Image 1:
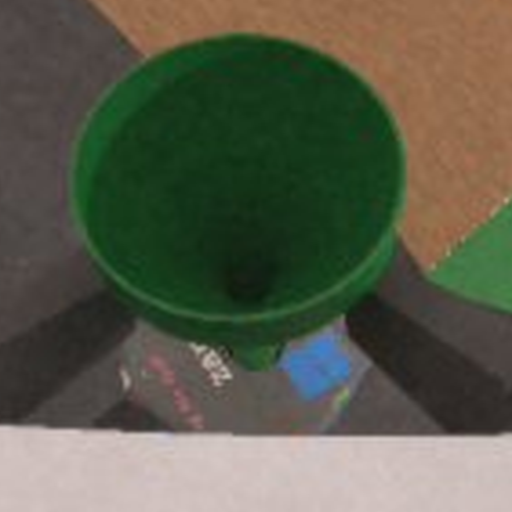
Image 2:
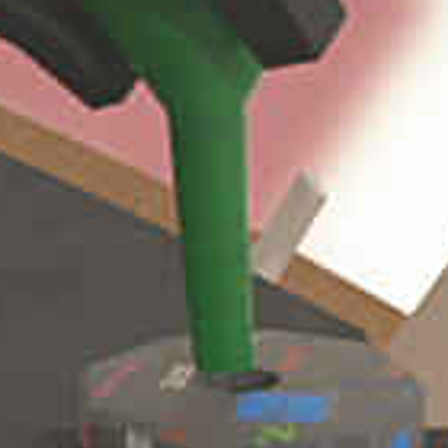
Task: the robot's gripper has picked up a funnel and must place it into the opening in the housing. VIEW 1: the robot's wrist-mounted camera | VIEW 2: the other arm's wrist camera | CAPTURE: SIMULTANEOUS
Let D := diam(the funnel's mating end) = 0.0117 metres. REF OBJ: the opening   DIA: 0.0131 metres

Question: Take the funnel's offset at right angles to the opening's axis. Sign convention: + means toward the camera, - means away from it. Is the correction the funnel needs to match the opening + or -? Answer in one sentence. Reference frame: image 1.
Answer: The correction is -.

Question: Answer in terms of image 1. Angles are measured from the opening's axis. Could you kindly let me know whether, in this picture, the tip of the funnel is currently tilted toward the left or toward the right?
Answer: The tip is tilted toward the right.

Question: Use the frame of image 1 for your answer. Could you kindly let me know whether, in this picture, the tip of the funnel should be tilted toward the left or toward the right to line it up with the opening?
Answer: The tip should be tilted toward the left.

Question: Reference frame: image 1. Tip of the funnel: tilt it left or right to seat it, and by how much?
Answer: Left by 3.8°
